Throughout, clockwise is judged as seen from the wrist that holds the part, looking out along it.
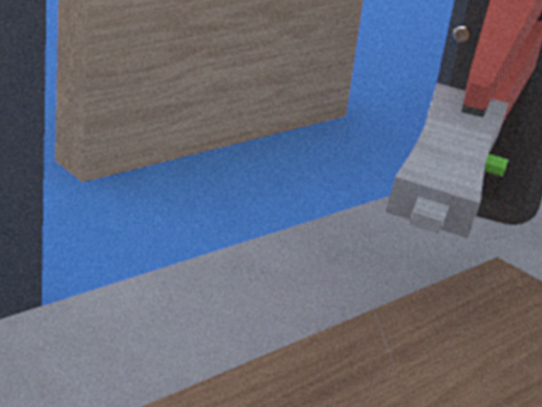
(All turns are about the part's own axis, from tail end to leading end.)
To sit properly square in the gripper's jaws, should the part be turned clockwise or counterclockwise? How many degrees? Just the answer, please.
4° clockwise

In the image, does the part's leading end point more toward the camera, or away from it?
Toward
